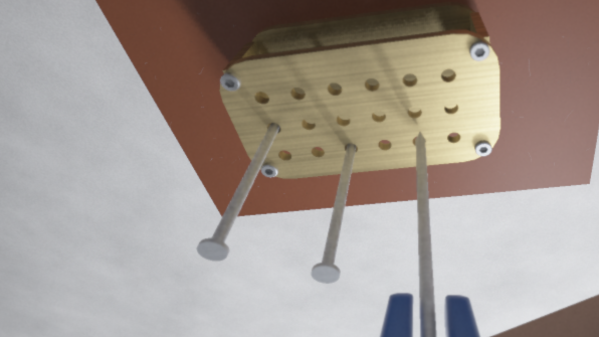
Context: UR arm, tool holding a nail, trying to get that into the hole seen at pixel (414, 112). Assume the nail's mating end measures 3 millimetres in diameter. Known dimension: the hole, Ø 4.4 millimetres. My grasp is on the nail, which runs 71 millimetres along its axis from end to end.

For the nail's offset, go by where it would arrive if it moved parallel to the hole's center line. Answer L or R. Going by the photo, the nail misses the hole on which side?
R
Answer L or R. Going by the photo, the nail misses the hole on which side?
R
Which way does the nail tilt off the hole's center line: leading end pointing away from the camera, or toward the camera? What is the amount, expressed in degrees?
0°
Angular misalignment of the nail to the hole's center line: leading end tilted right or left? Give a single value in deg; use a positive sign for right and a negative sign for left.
0
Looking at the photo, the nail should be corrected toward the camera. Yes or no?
Yes
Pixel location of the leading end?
(420, 131)
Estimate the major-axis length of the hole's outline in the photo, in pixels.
14
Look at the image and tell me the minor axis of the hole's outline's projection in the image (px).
12
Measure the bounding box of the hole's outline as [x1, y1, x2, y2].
[407, 106, 421, 118]
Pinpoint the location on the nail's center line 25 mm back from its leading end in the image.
(422, 188)
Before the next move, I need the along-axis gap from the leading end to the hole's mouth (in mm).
1.2
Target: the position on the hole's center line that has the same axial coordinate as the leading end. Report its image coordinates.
(414, 114)
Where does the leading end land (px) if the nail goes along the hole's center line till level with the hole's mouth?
(420, 129)
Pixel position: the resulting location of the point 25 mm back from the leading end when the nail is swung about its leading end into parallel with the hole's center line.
(422, 188)
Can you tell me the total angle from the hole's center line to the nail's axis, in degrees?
0
